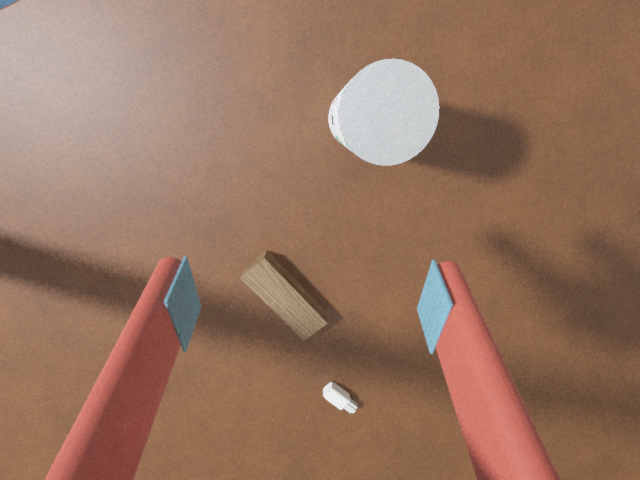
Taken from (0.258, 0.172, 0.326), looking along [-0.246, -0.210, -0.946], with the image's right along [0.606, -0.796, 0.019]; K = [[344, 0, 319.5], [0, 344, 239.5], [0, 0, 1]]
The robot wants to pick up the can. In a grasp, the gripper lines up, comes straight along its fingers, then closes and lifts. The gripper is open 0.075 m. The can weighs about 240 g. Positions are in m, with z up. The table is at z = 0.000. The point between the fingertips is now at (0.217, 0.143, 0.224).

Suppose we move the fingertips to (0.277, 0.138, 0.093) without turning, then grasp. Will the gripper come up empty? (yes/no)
no

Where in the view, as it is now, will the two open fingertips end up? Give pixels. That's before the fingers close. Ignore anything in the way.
(315, 129) and (430, 132)

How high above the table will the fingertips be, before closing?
0.093 m
